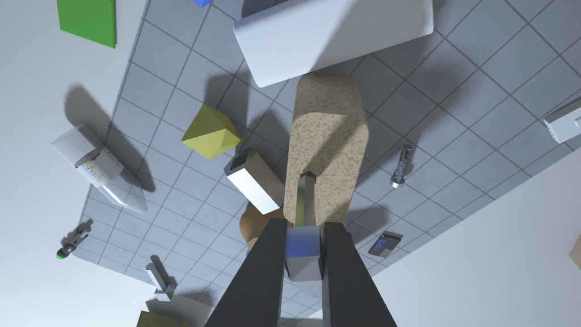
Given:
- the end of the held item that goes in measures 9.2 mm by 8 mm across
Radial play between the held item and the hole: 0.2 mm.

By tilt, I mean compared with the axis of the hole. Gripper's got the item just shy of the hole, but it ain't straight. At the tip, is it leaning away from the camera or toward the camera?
Away
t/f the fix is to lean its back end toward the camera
false
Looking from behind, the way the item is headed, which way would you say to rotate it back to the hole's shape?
Clockwise.
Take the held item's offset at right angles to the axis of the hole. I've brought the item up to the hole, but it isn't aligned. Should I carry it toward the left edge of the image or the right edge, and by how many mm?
The right edge, 0.9 mm
